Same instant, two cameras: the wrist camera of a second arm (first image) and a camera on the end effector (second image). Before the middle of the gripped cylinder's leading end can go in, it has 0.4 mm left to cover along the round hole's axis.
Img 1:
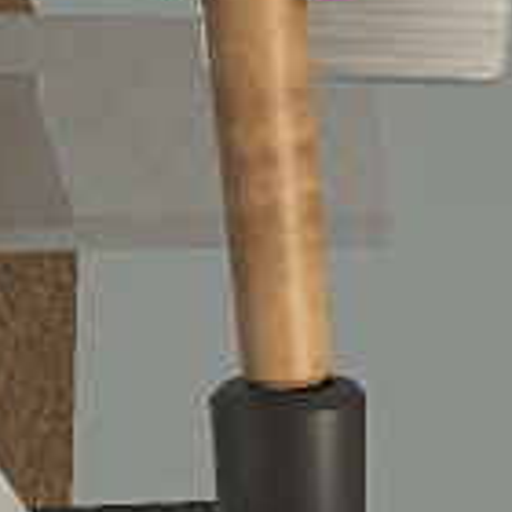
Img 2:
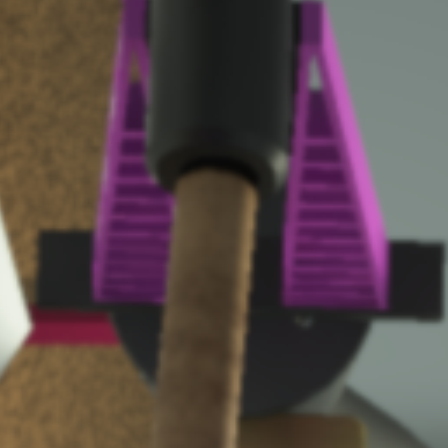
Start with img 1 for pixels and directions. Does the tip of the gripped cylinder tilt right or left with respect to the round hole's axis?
right
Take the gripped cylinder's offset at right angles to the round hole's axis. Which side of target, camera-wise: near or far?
Near.
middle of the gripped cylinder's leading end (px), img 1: x=287, y=382
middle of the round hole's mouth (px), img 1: x=291, y=383
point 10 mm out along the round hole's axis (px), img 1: x=288, y=298
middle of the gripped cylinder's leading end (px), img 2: x=216, y=185
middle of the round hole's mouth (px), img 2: x=219, y=177
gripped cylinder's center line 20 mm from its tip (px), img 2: x=204, y=325
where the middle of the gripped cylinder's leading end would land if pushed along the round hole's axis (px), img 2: x=216, y=182
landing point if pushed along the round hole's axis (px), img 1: x=287, y=385
